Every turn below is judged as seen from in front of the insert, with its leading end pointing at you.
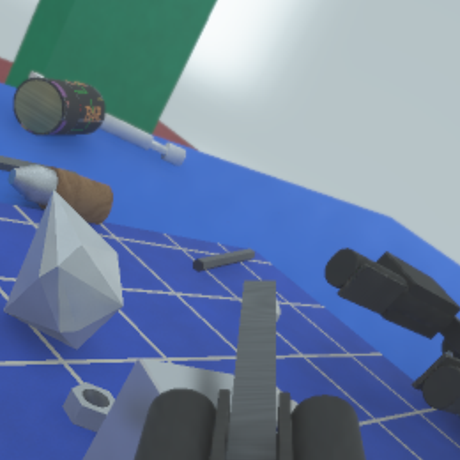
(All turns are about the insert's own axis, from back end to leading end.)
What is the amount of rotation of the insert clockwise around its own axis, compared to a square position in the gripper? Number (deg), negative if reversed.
4
